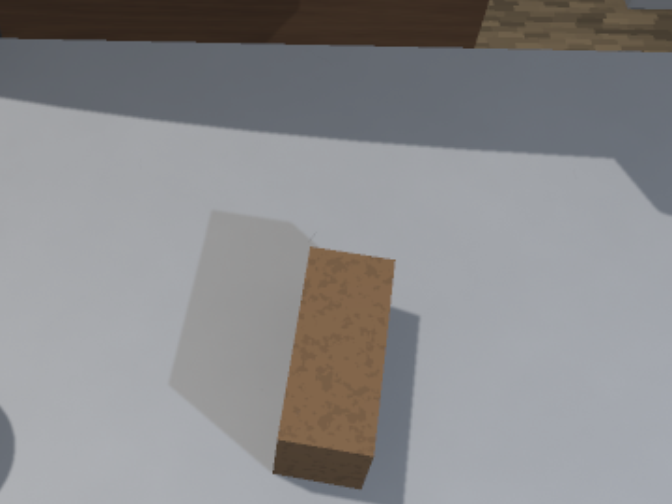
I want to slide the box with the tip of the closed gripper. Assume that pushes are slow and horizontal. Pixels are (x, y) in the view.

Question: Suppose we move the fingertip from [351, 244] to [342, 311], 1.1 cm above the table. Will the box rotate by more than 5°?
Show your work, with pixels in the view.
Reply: In the view, it goes mostly down.
The center of mass is at [335, 364]. Projected to the push's height, it's at [333, 369].
The push's line passes through the center of mass.
Pushing down, through the center of mass, slides it with almost no turn.
Answer: No.
